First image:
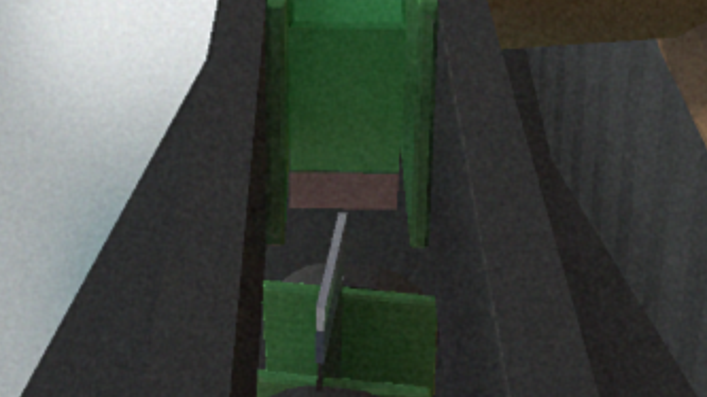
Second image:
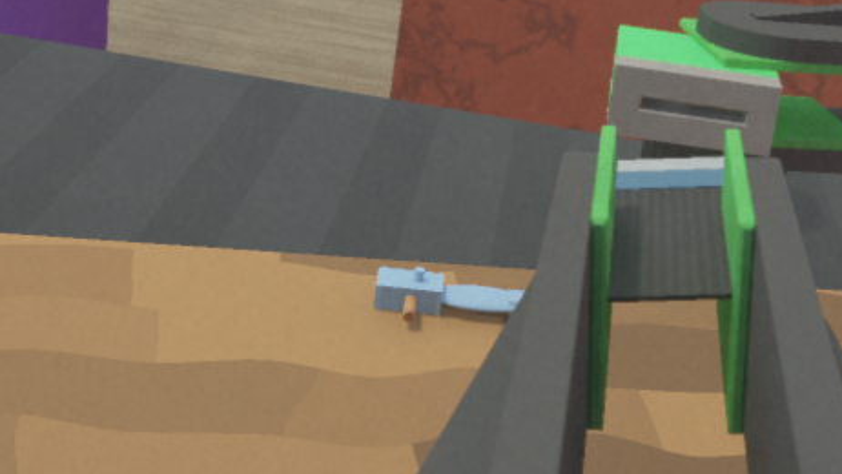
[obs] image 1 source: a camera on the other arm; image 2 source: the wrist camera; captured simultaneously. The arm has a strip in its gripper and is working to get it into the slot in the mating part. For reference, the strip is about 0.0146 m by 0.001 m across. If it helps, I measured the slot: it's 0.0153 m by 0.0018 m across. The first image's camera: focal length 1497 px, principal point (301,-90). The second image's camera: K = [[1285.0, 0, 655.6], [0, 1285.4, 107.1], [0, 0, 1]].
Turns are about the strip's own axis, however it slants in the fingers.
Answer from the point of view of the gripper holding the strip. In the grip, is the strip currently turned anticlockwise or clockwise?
Anticlockwise
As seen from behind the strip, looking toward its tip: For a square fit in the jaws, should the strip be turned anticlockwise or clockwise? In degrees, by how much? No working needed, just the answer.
Clockwise, 4 degrees
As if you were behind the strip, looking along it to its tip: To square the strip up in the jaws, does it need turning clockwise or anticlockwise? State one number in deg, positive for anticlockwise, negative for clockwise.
-4
